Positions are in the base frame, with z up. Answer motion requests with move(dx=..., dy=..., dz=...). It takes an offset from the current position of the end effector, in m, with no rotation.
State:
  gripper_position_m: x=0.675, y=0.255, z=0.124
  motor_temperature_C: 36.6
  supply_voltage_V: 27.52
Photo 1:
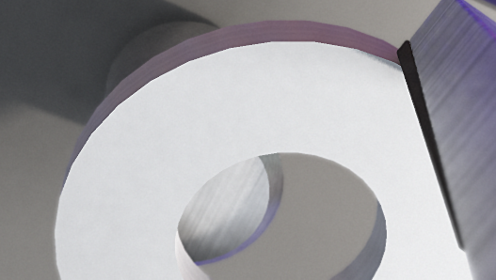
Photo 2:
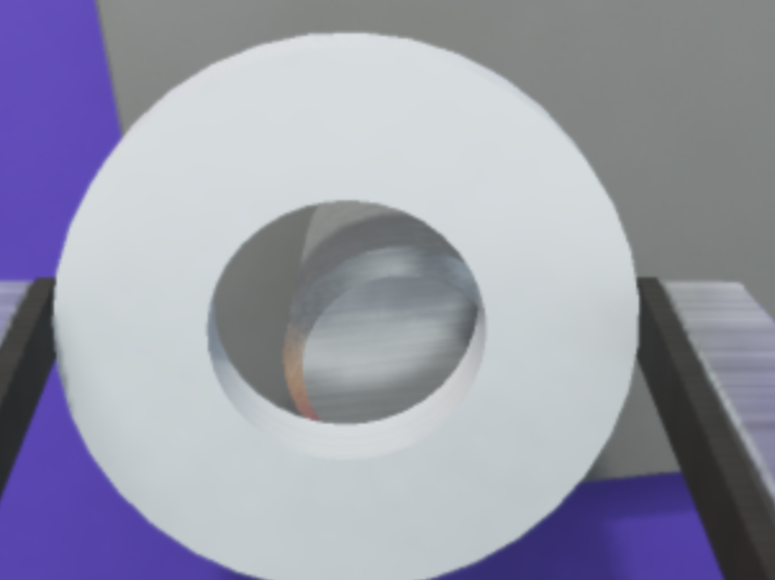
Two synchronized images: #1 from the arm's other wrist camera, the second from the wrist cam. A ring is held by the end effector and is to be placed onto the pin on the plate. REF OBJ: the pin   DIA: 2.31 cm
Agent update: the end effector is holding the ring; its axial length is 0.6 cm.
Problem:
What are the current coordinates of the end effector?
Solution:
x=0.675, y=0.255, z=0.124
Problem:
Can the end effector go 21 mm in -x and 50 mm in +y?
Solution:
move(dx=-0.021, dy=0.050, dz=0.000)
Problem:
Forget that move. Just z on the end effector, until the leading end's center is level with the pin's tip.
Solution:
move(dx=0.000, dy=0.000, dz=-0.004)
